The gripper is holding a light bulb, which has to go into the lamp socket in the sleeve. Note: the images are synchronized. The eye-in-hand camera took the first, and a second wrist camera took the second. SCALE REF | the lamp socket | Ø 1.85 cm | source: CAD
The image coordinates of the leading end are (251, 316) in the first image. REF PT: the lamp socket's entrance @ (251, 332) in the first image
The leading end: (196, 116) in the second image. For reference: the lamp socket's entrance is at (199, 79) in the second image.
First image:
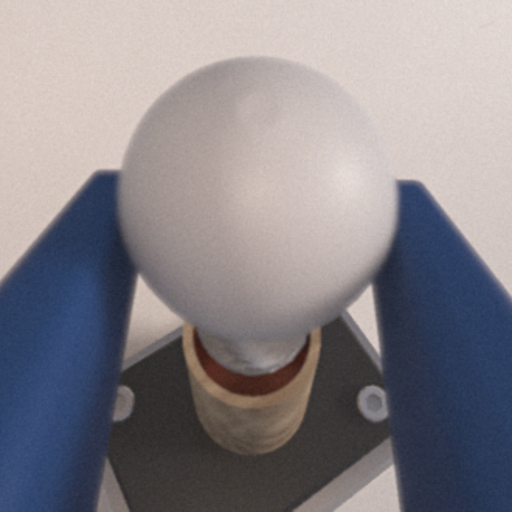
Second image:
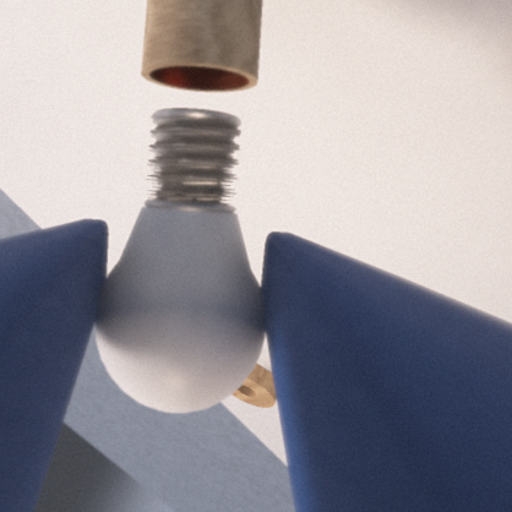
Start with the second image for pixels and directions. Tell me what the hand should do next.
It's lined up and straight, so guide it straight in.

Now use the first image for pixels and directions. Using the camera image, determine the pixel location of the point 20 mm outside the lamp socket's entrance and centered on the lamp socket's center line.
(252, 277)

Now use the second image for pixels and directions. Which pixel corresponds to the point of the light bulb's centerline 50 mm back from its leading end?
(174, 404)

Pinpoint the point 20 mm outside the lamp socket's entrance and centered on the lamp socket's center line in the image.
(191, 187)

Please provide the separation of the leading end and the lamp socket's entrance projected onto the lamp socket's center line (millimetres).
7 mm

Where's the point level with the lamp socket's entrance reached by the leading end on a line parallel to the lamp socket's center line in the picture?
(199, 78)

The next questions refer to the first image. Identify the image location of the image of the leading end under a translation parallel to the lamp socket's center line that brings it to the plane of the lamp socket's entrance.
(251, 333)
